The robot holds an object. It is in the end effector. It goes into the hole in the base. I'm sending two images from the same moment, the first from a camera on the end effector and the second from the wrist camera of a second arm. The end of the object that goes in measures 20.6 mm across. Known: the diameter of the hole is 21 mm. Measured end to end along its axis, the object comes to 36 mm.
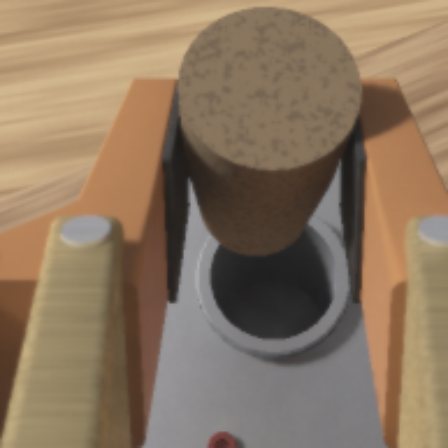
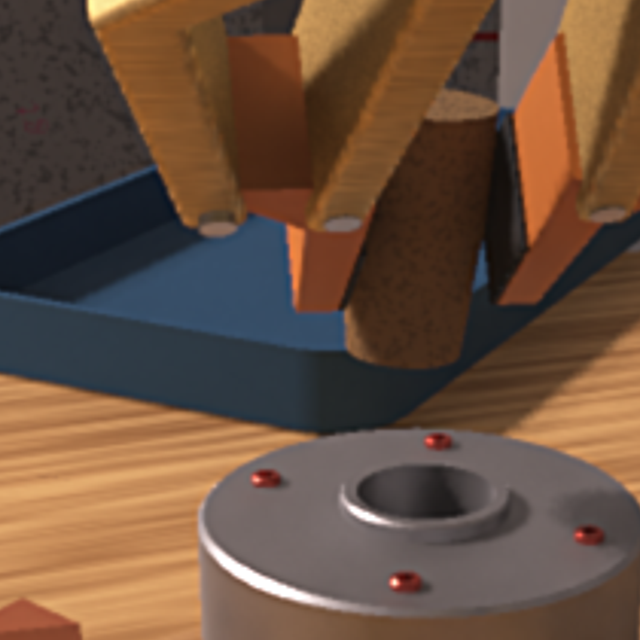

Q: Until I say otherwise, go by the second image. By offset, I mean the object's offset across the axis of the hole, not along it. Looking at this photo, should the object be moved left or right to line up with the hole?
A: It should be moved right.
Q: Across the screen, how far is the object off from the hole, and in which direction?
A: 3.7 mm to the left
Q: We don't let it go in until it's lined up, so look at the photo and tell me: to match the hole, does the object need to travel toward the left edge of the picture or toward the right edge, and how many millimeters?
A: Toward the right edge, 3.7 mm
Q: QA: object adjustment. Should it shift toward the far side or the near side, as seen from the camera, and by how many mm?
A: Near side, 3.6 mm
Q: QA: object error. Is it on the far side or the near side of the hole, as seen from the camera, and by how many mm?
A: Far side, 3.6 mm
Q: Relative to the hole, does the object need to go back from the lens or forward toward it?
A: Forward toward the lens, 3.6 mm.
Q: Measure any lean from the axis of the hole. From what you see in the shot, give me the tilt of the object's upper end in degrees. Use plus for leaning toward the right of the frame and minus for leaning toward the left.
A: 3°
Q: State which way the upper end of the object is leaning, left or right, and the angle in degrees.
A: Right, 3 degrees
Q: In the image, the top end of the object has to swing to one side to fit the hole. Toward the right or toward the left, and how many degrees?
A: Toward the left, 3°
